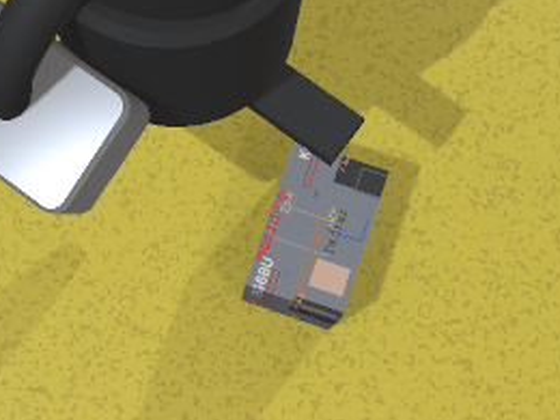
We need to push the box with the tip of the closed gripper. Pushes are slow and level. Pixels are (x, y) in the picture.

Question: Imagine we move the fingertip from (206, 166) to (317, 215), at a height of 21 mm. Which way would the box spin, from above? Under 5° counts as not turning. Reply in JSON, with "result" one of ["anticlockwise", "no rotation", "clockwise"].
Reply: {"result": "clockwise"}
